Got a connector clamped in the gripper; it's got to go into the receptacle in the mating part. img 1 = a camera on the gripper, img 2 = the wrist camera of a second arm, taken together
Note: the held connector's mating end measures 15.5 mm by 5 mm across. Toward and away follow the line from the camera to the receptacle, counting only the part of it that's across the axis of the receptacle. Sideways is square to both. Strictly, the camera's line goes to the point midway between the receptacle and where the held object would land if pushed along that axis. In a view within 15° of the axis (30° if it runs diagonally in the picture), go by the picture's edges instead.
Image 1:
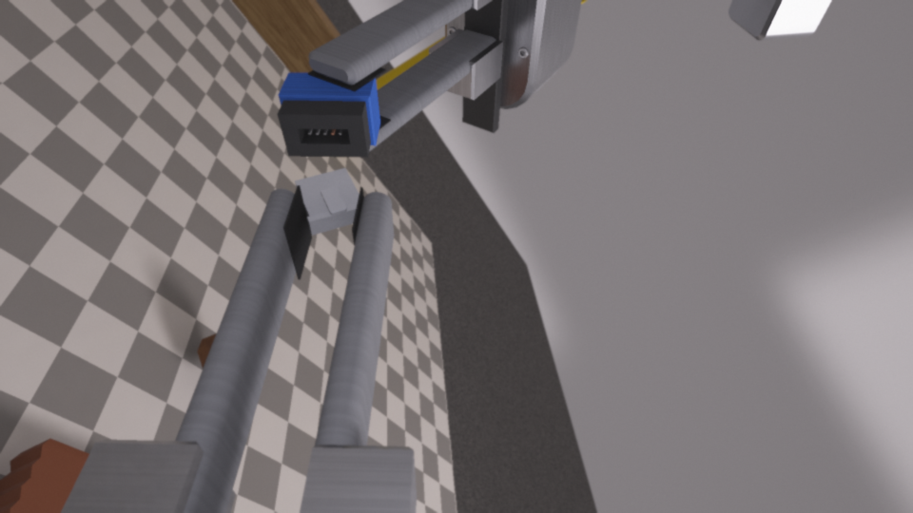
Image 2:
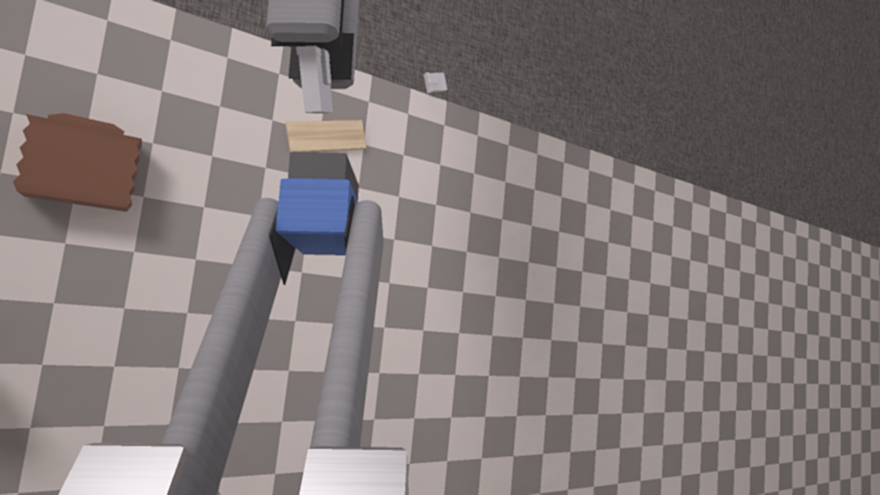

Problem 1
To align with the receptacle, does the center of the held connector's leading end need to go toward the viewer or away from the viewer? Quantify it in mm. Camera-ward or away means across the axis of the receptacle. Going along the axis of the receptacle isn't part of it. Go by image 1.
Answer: 2.3 mm toward

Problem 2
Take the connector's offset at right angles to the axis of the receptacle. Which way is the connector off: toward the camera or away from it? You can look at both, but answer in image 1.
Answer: Away from the camera, 2.3 mm.

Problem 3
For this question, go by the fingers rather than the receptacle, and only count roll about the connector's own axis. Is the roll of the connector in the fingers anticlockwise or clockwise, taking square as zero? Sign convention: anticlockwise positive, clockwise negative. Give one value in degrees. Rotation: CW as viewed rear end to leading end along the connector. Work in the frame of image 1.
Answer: -2

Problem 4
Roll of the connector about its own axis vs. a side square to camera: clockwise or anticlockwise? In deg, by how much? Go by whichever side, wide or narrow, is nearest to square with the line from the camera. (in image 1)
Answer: 11° clockwise

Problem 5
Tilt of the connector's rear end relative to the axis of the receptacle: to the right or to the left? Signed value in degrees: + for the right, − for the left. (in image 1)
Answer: +26

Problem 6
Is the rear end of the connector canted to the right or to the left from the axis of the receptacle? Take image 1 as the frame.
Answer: right

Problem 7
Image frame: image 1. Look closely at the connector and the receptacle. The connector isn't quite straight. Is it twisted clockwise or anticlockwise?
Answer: clockwise

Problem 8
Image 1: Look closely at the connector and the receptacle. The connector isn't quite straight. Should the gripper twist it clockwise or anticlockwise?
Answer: anticlockwise
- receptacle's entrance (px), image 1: (324, 136)
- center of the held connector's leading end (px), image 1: (321, 179)
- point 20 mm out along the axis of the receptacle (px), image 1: (311, 175)
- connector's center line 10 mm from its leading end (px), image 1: (331, 201)
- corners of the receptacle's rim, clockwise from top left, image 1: (297, 128), (347, 129), (350, 144), (300, 143)
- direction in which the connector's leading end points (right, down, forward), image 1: [-0.44, -0.71, 0.56]
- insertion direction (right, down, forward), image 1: [0.01, -0.73, 0.68]
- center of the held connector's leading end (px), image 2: (319, 113)
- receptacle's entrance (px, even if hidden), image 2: (327, 169)
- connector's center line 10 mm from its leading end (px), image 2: (316, 79)
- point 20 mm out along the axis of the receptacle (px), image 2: (331, 110)
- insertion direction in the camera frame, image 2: [-0.02, 0.97, -0.22]
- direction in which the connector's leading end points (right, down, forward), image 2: [0.04, 0.97, 0.24]
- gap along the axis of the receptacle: 18.0 mm
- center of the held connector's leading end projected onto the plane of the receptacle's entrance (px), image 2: (315, 167)
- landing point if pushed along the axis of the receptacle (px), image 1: (331, 145)
